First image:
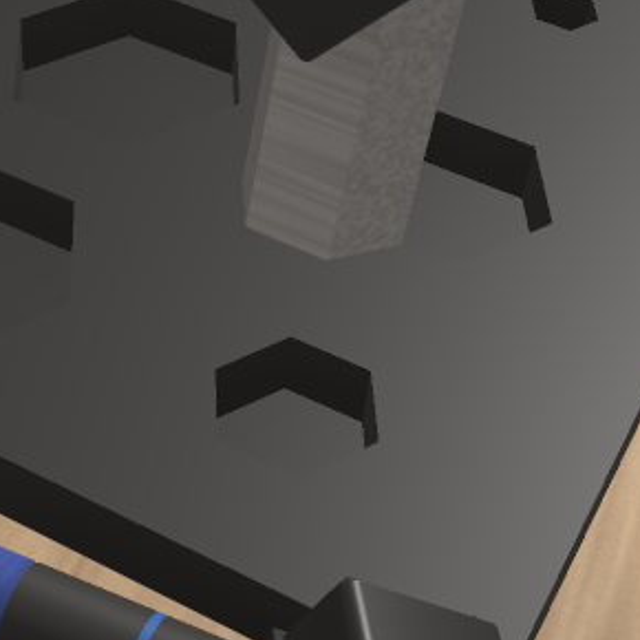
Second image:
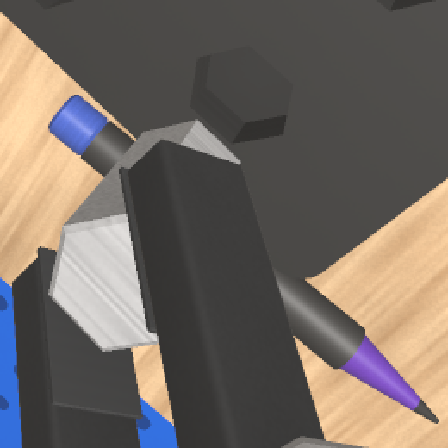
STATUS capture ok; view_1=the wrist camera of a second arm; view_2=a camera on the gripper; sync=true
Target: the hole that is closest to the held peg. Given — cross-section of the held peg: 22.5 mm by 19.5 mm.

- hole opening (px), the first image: (295, 404)
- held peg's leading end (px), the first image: (319, 217)
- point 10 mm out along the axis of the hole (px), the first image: (301, 358)
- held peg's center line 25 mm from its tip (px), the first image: (359, 37)
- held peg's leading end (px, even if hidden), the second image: (185, 171)
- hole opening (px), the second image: (239, 96)
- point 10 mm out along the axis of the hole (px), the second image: (226, 113)
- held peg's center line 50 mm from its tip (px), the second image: (117, 283)
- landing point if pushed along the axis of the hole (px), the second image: (239, 96)
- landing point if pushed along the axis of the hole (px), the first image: (295, 404)

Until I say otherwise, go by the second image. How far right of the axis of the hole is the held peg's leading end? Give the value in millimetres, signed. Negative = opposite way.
0

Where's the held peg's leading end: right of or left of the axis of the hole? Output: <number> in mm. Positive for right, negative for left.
0

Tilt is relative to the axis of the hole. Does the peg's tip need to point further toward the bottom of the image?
No

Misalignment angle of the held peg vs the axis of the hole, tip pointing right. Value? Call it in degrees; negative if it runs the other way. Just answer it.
-8
